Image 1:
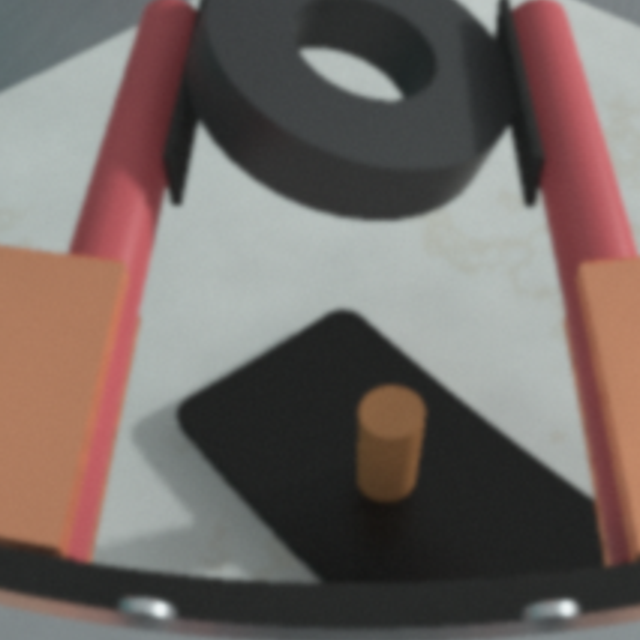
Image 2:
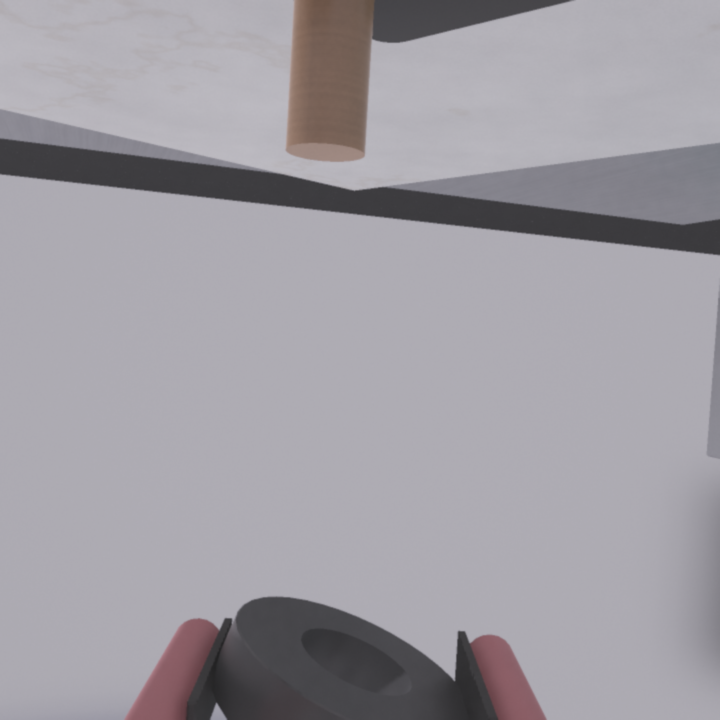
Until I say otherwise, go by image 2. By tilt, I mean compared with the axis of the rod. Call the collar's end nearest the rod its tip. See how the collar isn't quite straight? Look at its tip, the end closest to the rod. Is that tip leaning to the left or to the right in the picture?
Right

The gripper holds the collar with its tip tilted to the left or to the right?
The tip is tilted to the right.

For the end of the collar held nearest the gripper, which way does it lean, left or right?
left

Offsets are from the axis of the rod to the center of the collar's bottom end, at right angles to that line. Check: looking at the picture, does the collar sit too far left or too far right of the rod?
Too far right

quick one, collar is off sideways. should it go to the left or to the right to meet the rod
to the left

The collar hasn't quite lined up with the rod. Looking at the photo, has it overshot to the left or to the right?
It has overshot to the right.

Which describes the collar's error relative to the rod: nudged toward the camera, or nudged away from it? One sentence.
It's nudged away from the camera.
